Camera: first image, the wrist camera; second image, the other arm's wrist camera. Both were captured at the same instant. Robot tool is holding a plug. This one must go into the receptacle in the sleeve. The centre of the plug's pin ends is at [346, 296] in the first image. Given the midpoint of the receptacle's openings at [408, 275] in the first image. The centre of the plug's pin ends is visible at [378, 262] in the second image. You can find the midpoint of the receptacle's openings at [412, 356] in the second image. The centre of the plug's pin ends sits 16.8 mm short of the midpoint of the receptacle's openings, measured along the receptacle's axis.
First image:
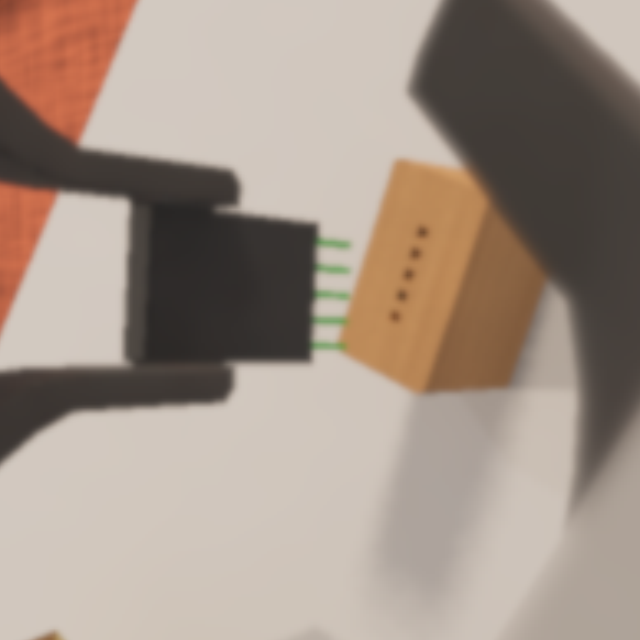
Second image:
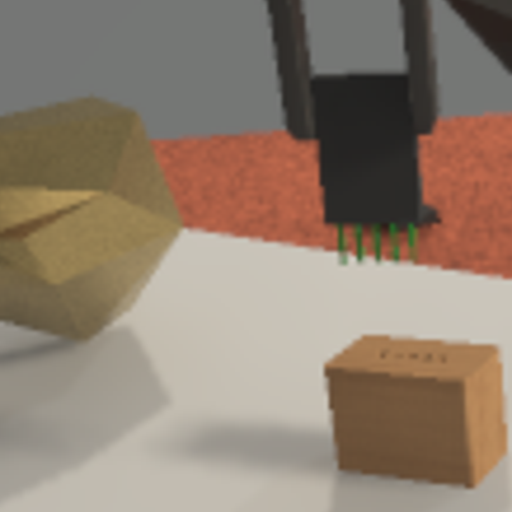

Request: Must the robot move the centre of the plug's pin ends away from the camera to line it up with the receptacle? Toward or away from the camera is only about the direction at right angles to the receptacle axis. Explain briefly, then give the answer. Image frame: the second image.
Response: The second image: leading end at [378, 262], receptacle at [412, 356]
The first image: leading end at [346, 296], receptacle at [408, 275]
Let g be the gap along the axis, d the offset away from the second image's camera, and s the offset to the right in the second image
s ≈ -3.3 mm
In the second image it looks 14.0 mm out along the axis: 0.93 g + 0.37 d = 14.0
In the first image it looks 6.1 mm out along the axis: 0.6 g + 0.78 d + 0.16 s = 6.1
Solving: g = 16.8 mm, d = -4.4 mm
=> Yes
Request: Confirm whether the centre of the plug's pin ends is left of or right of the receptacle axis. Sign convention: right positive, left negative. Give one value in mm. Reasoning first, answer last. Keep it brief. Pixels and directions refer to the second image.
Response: Leading end at [378, 262], receptacle at [412, 356]
Gap along the axis ≈ 16.8 mm
Pushed straight in, it lands at [391, 369]
Its miss has a component of 22.2 px left
Scale that way ≈ 6.66 px/mm
Offset = 22.2 / 6.66 = 3.3 mm
=> -3.3
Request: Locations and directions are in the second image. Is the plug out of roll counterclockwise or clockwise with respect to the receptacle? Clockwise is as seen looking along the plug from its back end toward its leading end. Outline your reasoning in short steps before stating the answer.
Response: Across its leading end, its midline runs from [341, 263] to [416, 261]
Matched to the receptacle, that would run from [345, 260] to [412, 264]
So it's rolled about 19° counterclockwise
=> Counterclockwise
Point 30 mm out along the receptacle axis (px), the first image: [217, 264]
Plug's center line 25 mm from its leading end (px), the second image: [363, 85]
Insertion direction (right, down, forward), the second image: [0.06, 0.91, 0.41]
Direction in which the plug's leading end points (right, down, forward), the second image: [0.04, 0.93, 0.37]
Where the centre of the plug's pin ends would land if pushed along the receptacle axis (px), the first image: [443, 299]
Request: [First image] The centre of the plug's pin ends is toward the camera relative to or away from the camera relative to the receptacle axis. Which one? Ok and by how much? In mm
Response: Toward, 5.0 mm
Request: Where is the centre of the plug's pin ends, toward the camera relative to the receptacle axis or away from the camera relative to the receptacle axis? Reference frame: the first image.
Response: Toward
